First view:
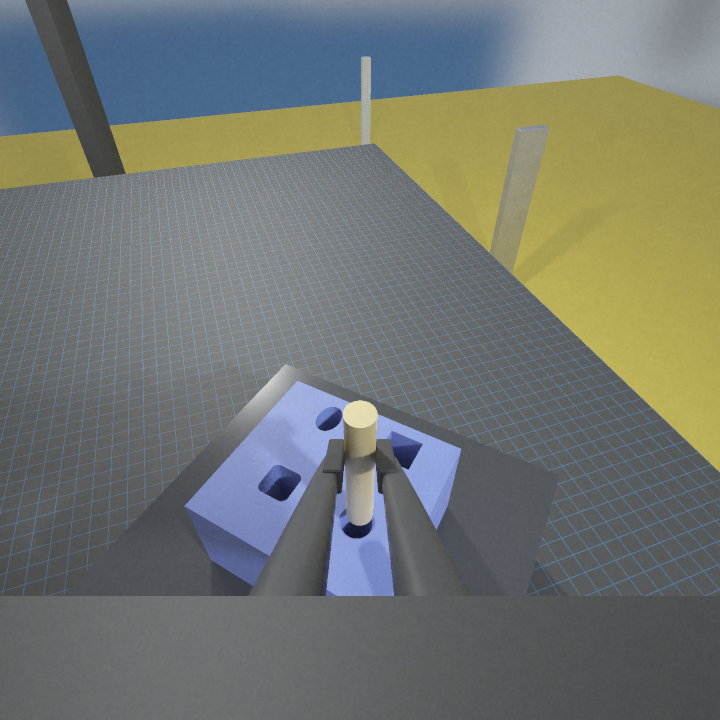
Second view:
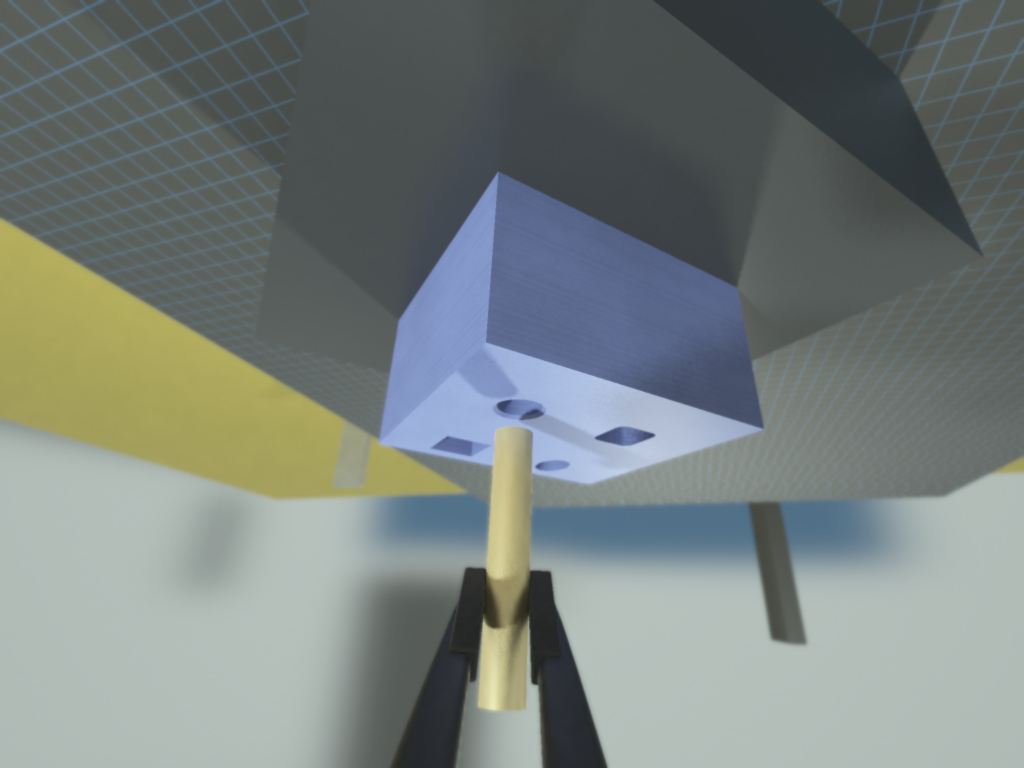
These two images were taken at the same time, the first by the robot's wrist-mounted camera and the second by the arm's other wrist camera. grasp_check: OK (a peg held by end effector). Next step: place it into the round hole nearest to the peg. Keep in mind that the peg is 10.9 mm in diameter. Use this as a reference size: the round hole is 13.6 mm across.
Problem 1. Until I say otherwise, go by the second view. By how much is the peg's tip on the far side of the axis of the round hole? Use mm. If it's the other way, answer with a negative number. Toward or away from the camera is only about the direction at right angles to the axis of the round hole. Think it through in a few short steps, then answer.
The second view: tip at (514, 433), round hole at (519, 410)
The first view: tip at (359, 513), round hole at (356, 522)
Let g be the gap along the axis, d the offset away from the second view's camera, and s the offset to the right in the second view
s ≈ -1.3 mm
In the second view it looks 6.7 mm out along the axis: 0.92 g + 0.38 d = 6.7
In the first view it looks 3.5 mm out along the axis: 0.47 g + 0.88 d + 0.01 s = 3.5
Solving: g = 7.2 mm, d = 0.1 mm
Answer: +0.1

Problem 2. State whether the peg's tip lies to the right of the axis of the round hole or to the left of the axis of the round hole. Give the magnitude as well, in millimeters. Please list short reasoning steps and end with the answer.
Tip at (514, 433), round hole at (519, 410)
Gap along the axis ≈ 7.2 mm
Pushed straight in, it lands at (514, 410)
Its miss has a component of 4.5 px left
Scale that way ≈ 3.43 px/mm
Offset = 4.5 / 3.43 = 1.3 mm
Answer: 1.3 mm left

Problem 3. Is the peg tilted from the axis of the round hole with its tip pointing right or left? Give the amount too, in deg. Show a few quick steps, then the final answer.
Tip at (514, 433)
50 mm back along its center line: (505, 629)
If it were straight, that would be at (506, 629)
The difference has a component of 0.3 px left
At about 4.17 px/mm, that's 0.3 / 4.17 = 0.1 mm
Its tail end leans asin(0.1 / 50) = 0° that way
Answer: 0°

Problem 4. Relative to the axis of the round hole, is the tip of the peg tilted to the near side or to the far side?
far side

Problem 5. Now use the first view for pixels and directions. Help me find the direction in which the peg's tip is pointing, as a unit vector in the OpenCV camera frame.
[0.00, 0.70, 0.71]

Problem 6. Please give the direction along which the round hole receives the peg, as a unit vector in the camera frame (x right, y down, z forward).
[0.00, 0.73, 0.68]

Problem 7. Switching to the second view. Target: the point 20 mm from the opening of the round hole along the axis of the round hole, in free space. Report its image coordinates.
(516, 477)

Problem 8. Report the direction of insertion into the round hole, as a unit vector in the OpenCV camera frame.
[0.04, -0.90, 0.43]

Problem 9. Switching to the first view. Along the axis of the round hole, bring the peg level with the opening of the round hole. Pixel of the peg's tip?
(359, 521)

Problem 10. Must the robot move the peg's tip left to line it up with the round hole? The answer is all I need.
yes
